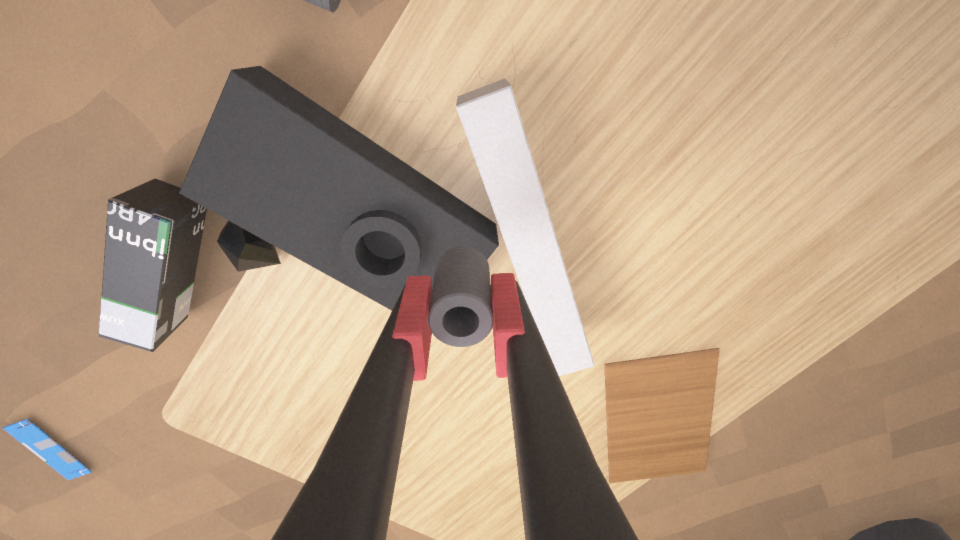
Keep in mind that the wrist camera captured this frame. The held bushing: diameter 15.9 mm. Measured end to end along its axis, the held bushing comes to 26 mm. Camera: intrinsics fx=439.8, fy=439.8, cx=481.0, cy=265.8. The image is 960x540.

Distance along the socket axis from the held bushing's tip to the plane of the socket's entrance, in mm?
27.4 mm
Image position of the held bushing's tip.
x=462, y=270
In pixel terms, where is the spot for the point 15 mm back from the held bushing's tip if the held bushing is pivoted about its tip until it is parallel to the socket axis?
x=461, y=297
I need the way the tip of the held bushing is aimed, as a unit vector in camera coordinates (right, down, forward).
[-0.02, -0.46, 0.89]
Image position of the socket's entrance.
x=380, y=253
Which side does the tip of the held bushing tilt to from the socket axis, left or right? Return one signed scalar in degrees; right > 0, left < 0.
0
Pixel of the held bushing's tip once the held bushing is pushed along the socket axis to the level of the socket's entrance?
x=463, y=233
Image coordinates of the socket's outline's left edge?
x=355, y=248
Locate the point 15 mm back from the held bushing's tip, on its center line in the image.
x=461, y=297
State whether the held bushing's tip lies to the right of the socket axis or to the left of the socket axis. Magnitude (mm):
Right, 26.9 mm
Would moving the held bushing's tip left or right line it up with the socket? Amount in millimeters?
Left, 26.9 mm
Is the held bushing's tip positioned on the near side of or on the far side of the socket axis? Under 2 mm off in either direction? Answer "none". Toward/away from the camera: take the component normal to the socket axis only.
Near side
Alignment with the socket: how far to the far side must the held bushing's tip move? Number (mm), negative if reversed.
15.3
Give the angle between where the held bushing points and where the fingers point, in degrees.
0°
